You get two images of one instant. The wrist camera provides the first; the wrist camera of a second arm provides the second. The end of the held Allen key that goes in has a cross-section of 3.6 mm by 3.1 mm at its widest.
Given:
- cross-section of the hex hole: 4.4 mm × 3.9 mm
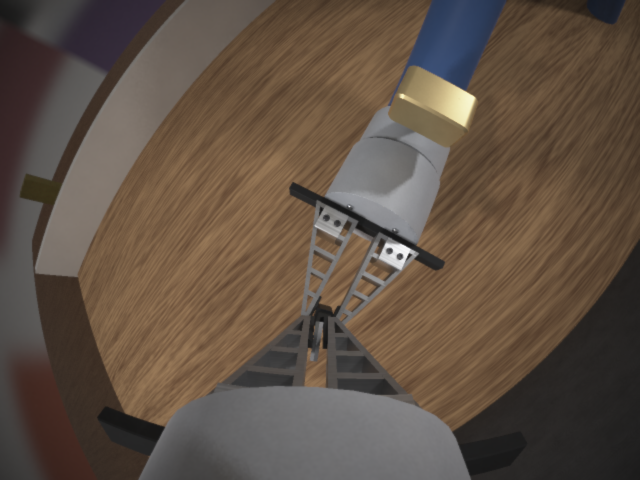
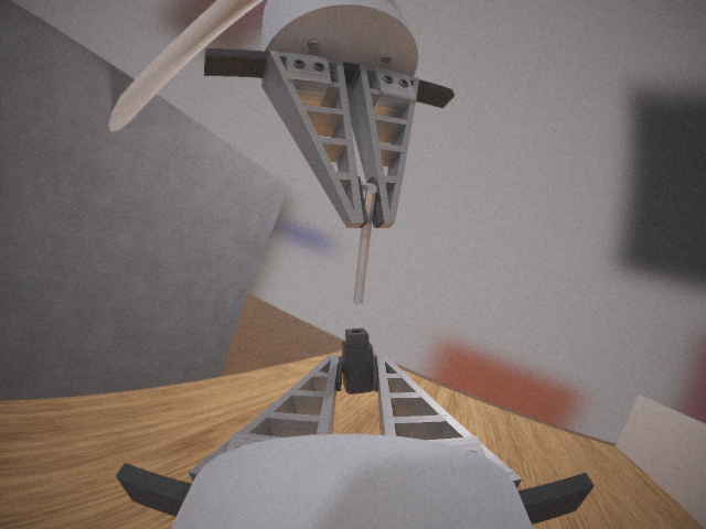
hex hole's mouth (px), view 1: [323, 320]
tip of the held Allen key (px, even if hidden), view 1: [321, 325]
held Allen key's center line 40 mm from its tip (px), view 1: [319, 325]
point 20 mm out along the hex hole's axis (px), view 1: [323, 328]
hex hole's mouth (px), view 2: [356, 331]
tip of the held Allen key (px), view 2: [357, 303]
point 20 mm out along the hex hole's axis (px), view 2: [355, 279]
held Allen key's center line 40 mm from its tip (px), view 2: [369, 196]
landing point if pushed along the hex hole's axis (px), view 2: [358, 330]
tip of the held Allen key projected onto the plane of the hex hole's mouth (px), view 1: [321, 321]
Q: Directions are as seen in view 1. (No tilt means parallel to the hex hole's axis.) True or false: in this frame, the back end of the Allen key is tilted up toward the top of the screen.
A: True
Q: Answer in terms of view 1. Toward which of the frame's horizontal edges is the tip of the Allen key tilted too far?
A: Toward the bottom edge
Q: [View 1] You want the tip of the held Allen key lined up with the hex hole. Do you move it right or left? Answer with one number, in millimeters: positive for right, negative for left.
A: 1.1
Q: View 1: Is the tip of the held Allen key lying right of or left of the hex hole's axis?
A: left
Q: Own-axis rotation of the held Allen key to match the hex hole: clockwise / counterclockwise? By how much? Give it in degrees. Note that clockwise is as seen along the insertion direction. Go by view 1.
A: Can't tell exactly from this view: probably between 32° clockwise and 8° counterclockwise. I'd look again from closer, or from another side.
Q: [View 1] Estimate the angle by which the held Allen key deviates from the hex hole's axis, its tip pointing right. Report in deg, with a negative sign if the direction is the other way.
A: 1
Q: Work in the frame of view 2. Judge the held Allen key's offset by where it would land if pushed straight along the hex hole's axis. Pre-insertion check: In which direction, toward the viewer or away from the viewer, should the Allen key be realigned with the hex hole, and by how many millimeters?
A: Toward the viewer, 1.2 mm
